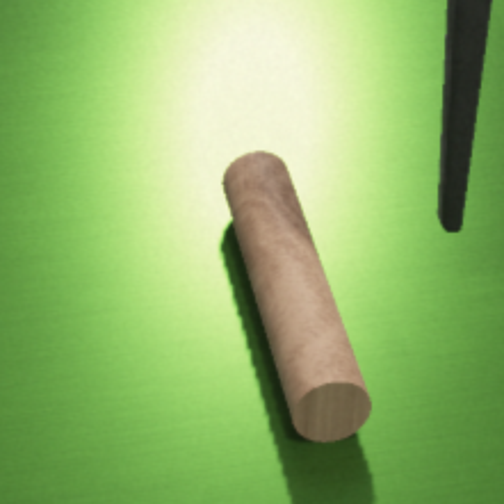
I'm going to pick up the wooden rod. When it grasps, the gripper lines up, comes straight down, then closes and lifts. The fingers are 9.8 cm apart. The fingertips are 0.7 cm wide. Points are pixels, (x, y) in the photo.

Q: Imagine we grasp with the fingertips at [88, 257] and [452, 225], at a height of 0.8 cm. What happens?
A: It's held firmly, and lifts cleanly.
